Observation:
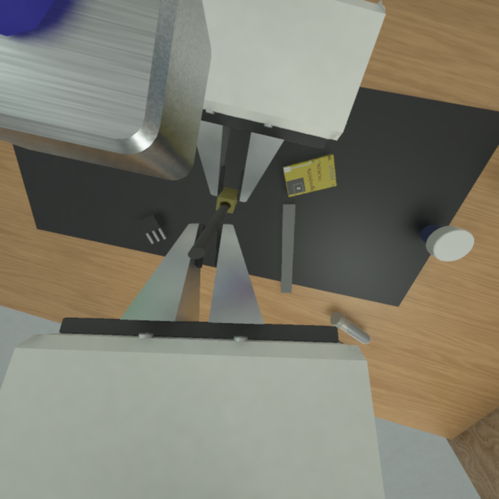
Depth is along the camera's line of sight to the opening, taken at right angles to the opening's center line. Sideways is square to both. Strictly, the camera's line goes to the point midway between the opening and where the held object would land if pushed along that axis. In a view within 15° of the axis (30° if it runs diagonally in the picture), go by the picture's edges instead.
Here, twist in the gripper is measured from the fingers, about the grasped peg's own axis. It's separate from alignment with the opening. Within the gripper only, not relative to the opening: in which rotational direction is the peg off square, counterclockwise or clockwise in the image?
Counterclockwise
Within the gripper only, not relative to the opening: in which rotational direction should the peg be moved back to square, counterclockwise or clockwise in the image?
Clockwise
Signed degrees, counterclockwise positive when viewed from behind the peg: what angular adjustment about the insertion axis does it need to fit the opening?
-33
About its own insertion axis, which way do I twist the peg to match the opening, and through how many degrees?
Clockwise, through 33 degrees.
